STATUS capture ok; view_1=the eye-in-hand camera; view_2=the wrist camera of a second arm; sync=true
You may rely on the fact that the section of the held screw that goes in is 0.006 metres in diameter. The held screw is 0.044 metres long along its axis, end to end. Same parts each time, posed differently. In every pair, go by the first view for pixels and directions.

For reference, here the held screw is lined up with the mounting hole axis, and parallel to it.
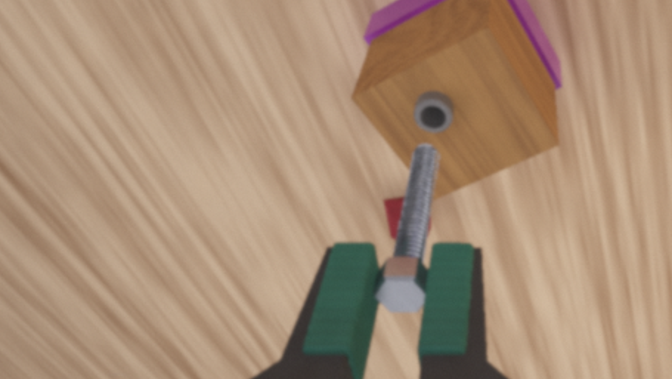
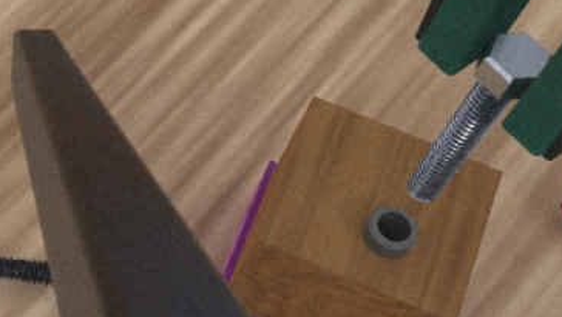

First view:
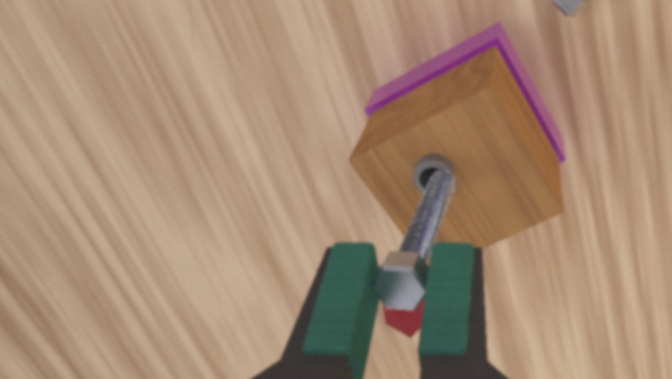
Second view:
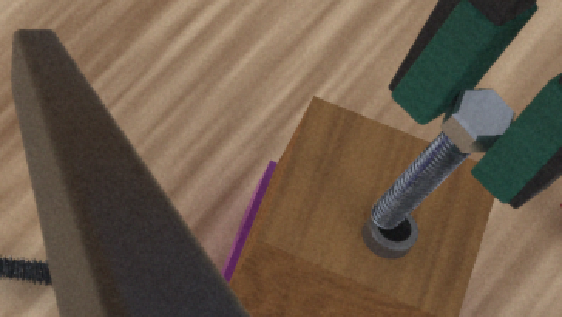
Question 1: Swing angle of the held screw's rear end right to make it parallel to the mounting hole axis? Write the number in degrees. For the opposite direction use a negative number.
5

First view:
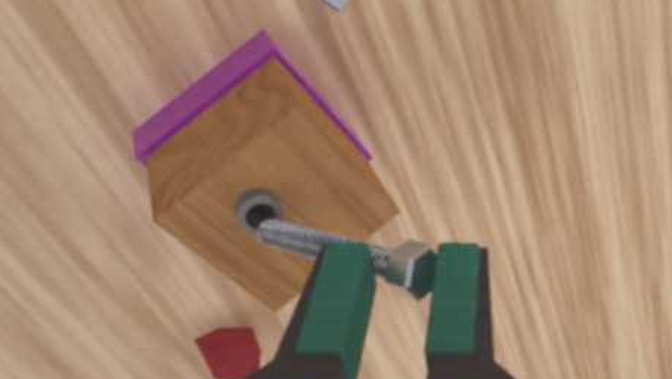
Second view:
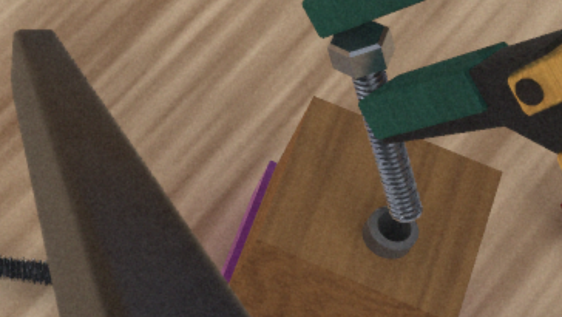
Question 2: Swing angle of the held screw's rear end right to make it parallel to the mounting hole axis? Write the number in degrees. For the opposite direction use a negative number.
-32

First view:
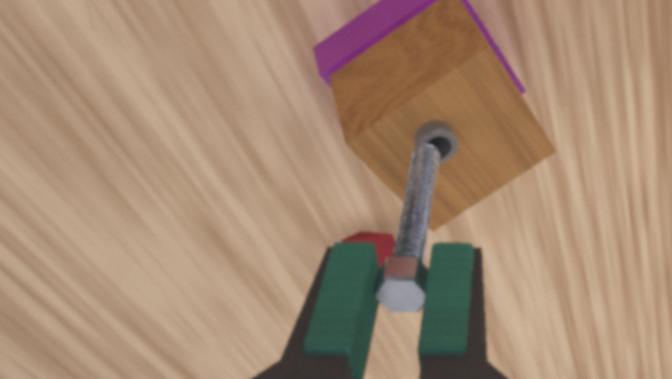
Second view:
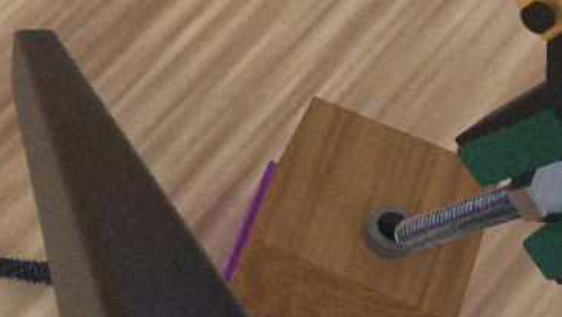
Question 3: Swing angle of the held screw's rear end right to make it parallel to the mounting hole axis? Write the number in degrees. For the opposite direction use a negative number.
18

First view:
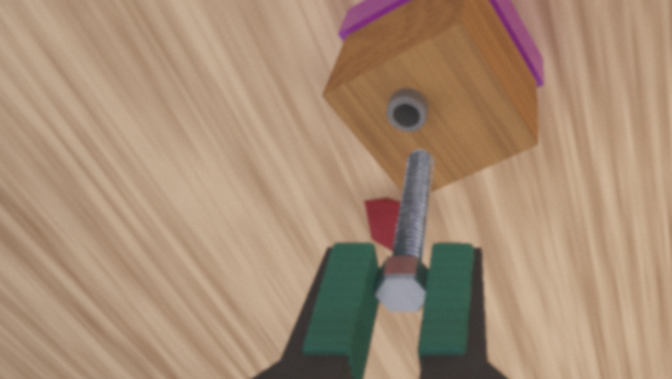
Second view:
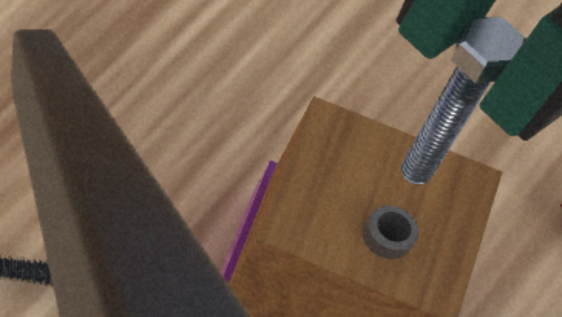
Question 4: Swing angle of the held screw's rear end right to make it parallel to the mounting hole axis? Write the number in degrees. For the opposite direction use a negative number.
-1

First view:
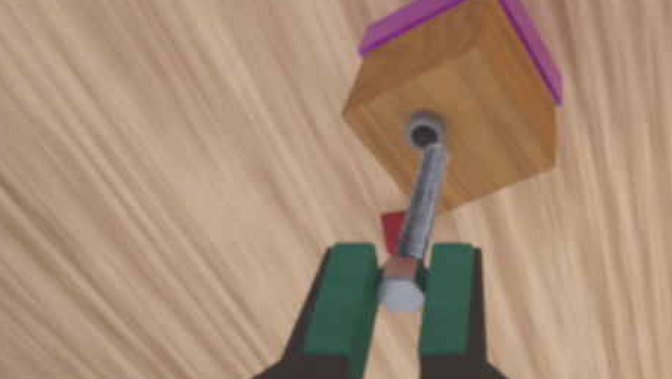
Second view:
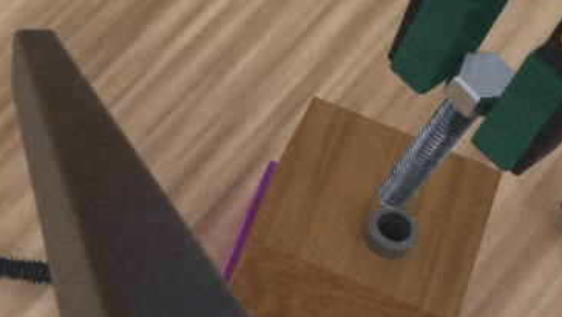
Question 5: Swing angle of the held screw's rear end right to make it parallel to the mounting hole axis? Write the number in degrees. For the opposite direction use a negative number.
2
